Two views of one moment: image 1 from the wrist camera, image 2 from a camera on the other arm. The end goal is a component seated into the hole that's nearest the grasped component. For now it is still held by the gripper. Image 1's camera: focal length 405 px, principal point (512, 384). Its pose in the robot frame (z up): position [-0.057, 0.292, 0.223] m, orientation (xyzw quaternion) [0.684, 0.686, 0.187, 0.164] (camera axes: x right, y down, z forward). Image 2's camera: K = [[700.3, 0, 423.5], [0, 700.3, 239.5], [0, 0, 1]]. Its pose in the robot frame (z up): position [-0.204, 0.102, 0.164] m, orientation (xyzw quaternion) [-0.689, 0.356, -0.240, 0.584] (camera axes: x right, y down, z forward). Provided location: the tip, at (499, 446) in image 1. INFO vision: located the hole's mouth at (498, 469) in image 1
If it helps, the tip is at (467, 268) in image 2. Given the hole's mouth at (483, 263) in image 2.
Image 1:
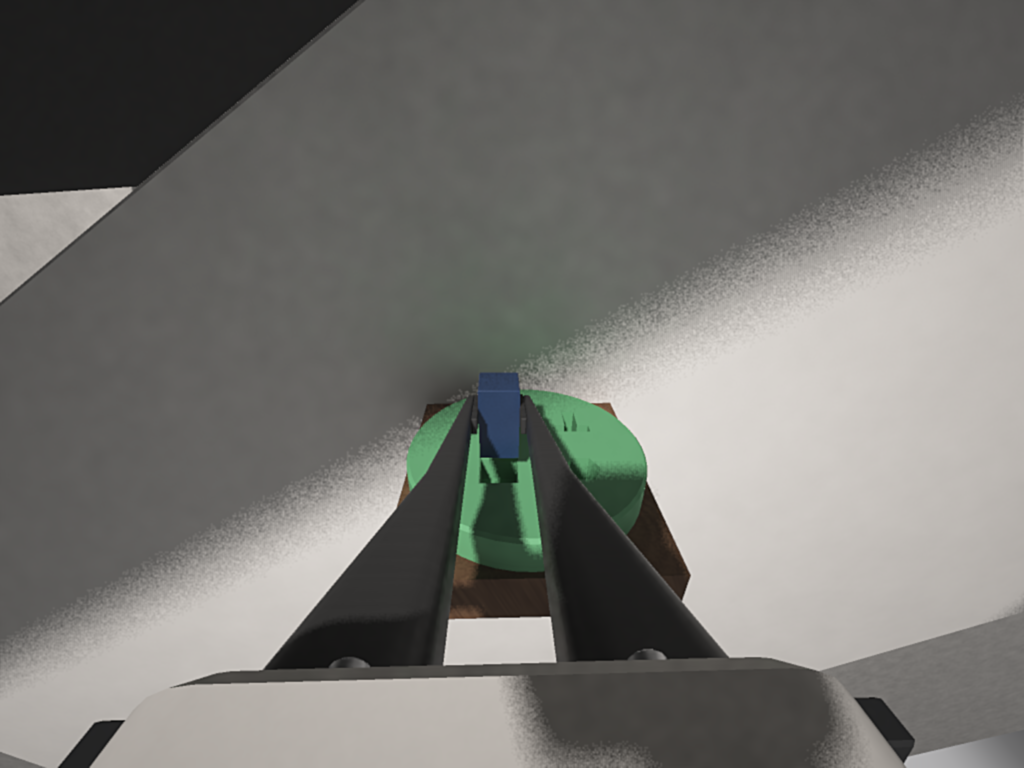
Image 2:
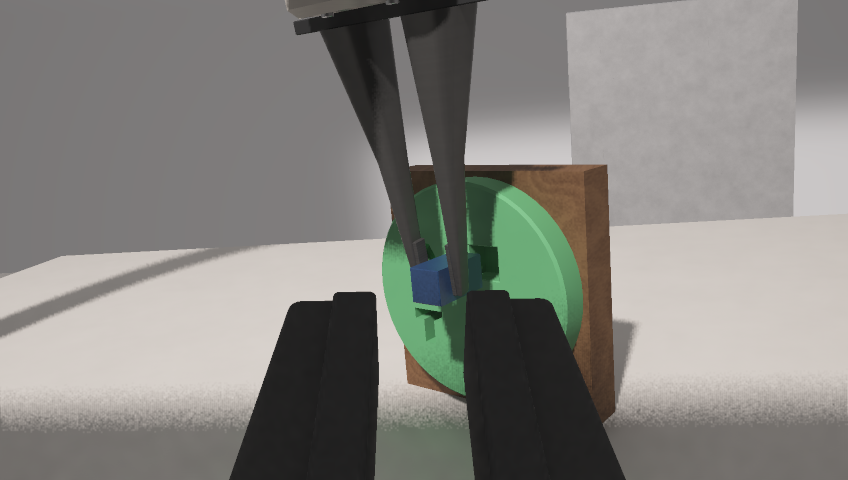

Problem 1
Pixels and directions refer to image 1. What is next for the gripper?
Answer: It's lined up and straight, so slide it straight in.
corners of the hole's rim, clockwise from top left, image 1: (480, 457), (516, 457), (518, 482), (479, 482)
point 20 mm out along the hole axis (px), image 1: (498, 432)
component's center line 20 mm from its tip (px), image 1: (498, 406)
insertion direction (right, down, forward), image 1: [-0.01, 0.88, 0.48]
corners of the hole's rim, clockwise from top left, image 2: (468, 245), (496, 247), (499, 281), (470, 278)
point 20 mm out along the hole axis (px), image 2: (458, 273)
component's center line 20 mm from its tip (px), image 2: (441, 280)
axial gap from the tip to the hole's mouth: 13 mm
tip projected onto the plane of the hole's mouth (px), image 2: (483, 262)
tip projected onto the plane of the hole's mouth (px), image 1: (499, 469)
